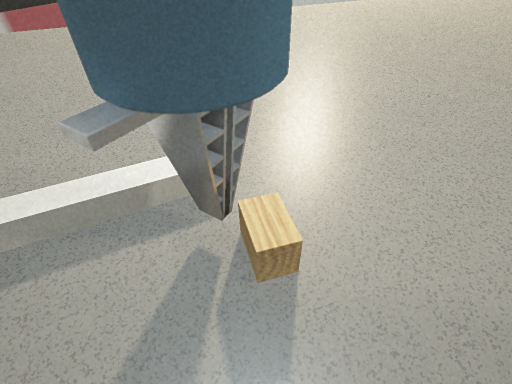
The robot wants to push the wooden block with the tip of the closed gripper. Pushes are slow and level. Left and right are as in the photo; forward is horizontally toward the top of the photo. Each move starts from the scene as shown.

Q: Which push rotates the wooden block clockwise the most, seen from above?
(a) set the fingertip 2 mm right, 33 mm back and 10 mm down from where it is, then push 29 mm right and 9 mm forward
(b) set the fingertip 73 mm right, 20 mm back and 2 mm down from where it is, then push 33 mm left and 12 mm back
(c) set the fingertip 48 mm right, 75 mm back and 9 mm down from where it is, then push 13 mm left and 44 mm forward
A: (b)

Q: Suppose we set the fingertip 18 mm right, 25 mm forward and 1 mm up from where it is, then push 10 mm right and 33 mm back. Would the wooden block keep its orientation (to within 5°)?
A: Yes.

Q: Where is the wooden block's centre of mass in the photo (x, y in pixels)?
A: [267, 235]

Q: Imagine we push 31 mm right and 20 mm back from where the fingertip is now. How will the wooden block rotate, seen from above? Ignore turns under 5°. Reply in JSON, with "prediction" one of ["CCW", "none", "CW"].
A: {"prediction": "CW"}

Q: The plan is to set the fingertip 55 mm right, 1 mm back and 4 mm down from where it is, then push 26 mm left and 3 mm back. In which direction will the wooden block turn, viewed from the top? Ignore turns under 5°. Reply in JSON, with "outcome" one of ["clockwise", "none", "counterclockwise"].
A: {"outcome": "counterclockwise"}

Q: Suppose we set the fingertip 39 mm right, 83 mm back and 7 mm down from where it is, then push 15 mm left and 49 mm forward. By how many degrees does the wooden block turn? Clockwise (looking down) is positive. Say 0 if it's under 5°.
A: 33

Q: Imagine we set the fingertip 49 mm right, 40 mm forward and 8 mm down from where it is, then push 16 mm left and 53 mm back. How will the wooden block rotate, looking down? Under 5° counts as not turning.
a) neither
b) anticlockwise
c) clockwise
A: a

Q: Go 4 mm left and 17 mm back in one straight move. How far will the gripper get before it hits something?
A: All the way
